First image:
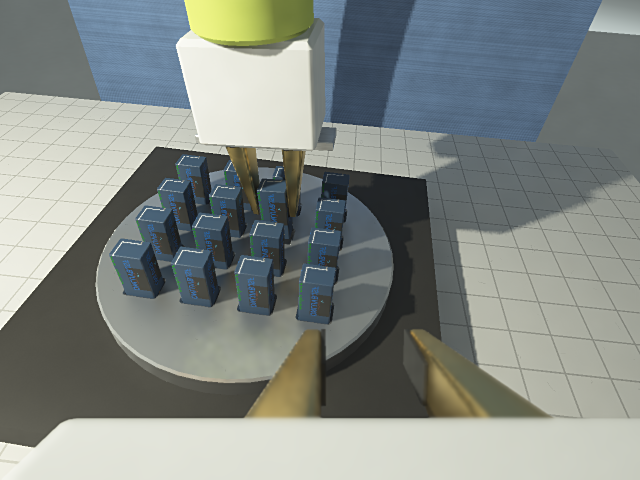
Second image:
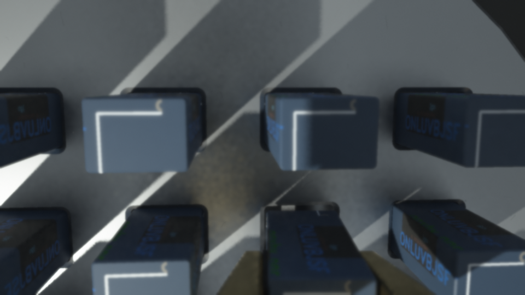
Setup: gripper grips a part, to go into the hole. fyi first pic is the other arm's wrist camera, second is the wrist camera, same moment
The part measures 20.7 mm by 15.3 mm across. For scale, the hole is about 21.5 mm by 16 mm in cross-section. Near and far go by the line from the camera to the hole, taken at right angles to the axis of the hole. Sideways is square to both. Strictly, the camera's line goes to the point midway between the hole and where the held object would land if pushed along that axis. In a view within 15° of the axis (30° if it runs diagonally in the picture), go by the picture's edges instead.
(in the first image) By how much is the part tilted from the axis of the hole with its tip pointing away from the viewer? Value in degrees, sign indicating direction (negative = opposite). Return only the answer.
-0.9

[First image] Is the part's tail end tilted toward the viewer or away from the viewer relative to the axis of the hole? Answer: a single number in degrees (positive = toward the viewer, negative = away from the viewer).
-0.9

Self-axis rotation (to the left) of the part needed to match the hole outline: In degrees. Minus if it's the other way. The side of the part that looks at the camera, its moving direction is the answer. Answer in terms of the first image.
0.0

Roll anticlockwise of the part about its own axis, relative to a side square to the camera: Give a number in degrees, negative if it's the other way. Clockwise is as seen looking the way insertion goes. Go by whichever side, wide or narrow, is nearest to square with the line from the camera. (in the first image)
-16.8

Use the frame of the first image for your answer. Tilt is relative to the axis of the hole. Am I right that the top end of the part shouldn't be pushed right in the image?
No

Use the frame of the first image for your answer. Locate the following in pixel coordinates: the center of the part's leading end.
[278, 231]

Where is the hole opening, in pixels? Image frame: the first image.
[278, 234]

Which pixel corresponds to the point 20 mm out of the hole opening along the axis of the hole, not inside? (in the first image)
[278, 215]

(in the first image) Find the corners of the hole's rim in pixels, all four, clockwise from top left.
[267, 226], [293, 229], [290, 243], [263, 239]

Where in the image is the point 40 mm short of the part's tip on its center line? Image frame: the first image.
[273, 191]

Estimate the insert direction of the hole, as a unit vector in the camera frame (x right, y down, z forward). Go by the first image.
[-0.05, 0.73, 0.68]

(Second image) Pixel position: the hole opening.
[299, 232]

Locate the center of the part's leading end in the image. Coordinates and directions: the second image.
[301, 235]

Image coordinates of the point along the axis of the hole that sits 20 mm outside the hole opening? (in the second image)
[312, 258]

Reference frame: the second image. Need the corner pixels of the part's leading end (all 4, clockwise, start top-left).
[266, 210], [337, 210], [335, 259], [266, 259]

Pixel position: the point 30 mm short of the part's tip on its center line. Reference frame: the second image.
[313, 280]

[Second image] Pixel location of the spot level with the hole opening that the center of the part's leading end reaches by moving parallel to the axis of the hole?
[299, 231]

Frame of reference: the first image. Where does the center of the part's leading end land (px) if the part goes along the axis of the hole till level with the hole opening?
[278, 234]
